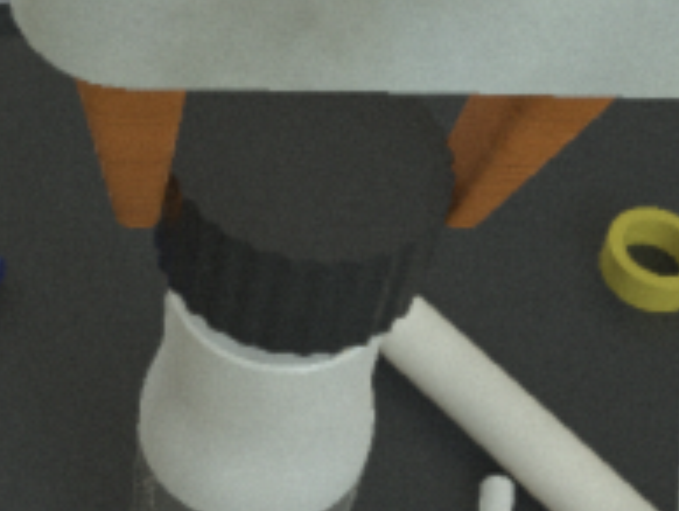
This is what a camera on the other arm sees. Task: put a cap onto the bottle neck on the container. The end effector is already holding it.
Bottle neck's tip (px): (280, 280)
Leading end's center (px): (290, 244)
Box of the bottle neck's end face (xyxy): [174, 202, 386, 366]
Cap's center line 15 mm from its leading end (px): (308, 165)
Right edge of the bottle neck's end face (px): (386, 298)
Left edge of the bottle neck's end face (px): (175, 262)
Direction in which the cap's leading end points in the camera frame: [-0.02, 0.65, 0.76]
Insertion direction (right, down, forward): [0.00, 0.67, 0.74]
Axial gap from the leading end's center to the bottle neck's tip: 8.5 mm
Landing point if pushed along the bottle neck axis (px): (283, 287)
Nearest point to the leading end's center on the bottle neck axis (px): (288, 237)
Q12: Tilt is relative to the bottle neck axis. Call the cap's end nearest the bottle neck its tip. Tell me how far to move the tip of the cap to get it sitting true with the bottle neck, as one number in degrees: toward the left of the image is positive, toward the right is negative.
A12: -2°
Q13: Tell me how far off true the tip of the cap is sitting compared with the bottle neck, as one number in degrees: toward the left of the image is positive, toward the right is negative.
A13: 2°
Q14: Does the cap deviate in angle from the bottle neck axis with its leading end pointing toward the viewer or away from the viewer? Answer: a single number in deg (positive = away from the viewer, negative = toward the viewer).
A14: 1
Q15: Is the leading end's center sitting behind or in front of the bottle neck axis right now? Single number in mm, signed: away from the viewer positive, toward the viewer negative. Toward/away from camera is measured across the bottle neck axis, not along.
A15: -1.1
